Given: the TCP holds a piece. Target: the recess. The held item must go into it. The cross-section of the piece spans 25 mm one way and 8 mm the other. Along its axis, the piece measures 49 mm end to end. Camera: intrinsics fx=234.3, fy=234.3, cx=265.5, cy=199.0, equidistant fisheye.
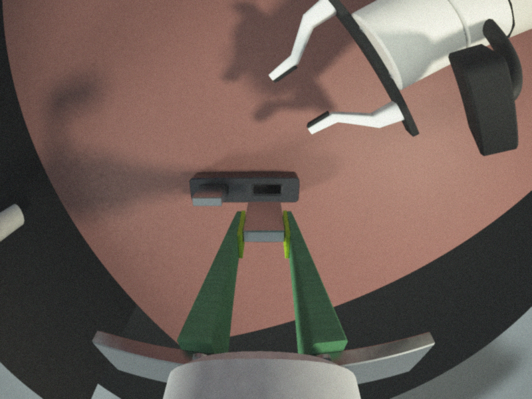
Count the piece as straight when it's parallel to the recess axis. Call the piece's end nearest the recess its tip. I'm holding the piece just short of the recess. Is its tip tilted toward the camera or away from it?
Away from the camera.
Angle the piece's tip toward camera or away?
toward
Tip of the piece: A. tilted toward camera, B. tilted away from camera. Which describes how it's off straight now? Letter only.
B
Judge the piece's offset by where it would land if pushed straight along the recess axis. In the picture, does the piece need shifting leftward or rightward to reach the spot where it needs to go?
It needs shifting rightward.
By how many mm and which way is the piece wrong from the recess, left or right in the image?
2.2 mm left
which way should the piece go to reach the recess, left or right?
right
